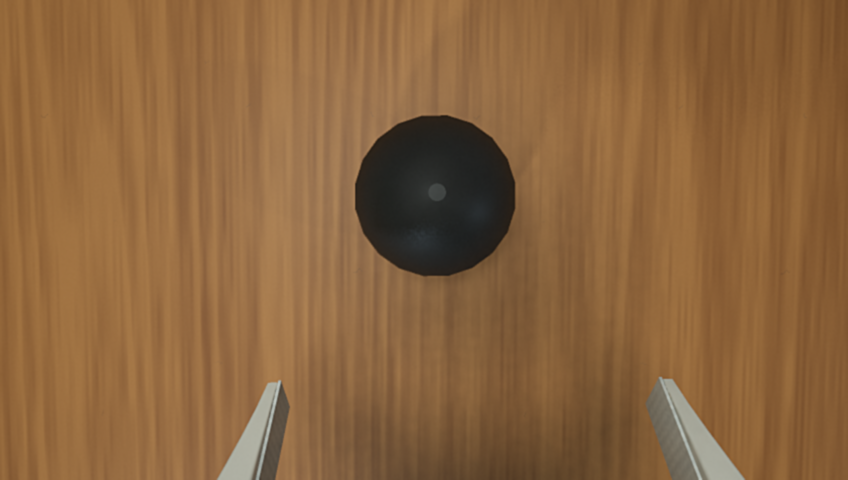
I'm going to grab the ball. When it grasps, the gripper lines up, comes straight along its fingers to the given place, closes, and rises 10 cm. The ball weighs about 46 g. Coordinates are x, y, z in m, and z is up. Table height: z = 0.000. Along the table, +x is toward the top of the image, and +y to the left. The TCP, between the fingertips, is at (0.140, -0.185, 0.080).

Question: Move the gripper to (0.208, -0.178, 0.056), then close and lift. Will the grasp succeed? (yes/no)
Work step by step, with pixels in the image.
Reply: Open fingertips: (282, 118) and (595, 115)
Their height above the table: 0.056 m
Way in: clear.
Between the pads: nothing. They close 0.005 m to the side of it.
Answer: no
